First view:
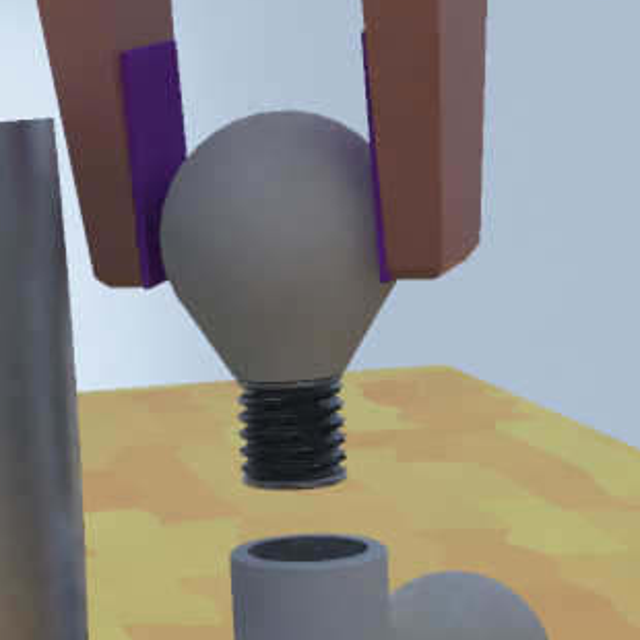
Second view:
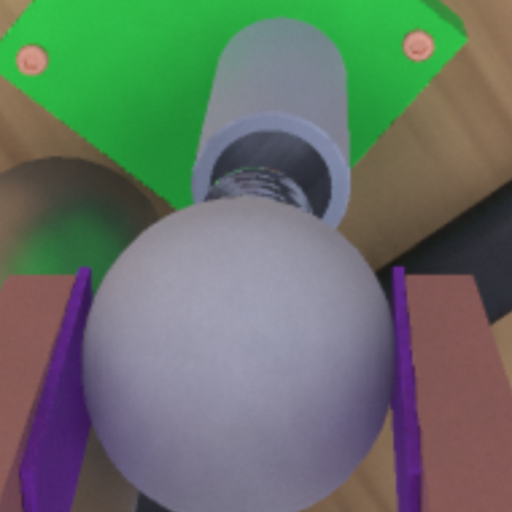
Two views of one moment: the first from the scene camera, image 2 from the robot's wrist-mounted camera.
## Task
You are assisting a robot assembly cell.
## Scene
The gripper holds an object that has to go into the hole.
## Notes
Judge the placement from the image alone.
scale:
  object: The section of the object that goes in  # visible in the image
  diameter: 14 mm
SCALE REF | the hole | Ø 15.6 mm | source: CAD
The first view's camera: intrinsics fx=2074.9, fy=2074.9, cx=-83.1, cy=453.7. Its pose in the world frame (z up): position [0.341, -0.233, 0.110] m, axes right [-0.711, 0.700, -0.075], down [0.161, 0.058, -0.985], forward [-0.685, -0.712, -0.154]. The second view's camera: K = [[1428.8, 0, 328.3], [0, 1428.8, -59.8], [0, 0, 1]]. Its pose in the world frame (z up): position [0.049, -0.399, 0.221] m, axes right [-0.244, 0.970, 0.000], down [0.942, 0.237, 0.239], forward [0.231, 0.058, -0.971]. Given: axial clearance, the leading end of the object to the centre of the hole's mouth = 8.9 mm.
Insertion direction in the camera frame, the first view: [0.08, 0.99, 0.15]

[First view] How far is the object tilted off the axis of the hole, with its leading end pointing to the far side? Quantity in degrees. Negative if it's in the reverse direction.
0.0
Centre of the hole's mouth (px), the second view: (270, 187)
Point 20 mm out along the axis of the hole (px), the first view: (300, 396)
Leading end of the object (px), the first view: (294, 481)
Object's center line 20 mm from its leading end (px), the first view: (286, 327)
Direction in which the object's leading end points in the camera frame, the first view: [0.08, 0.99, 0.15]
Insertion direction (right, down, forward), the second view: [0.00, -0.24, 0.97]
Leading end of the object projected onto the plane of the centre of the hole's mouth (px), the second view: (259, 187)
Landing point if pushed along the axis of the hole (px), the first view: (297, 548)
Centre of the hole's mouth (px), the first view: (307, 548)
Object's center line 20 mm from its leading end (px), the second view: (246, 297)
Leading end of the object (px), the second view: (256, 217)
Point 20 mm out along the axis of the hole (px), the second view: (263, 259)

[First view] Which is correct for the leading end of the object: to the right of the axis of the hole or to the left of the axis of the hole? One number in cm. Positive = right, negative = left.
-0.13

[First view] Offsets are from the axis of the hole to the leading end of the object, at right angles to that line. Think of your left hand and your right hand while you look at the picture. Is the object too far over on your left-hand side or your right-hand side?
It's too far over on the left-hand side.

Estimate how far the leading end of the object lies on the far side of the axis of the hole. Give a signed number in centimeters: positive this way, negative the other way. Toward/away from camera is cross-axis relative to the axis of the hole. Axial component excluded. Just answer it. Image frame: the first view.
0.05

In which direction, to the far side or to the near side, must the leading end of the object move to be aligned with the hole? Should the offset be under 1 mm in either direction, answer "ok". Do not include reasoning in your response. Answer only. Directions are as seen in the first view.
ok
